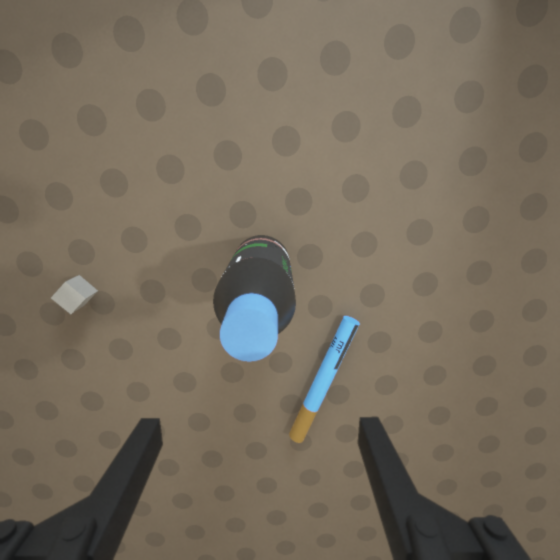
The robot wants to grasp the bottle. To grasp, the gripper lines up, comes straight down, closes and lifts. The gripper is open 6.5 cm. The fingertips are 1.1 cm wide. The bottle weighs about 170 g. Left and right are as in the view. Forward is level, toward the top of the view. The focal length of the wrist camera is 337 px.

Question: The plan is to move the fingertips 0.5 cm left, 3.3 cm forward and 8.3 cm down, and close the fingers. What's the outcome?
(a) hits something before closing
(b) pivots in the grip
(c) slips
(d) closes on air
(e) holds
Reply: d

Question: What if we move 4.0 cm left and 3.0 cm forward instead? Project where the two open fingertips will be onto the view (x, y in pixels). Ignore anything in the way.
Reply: (18, 350) and (233, 349)

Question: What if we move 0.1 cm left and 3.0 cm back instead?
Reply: (167, 501) and (350, 500)
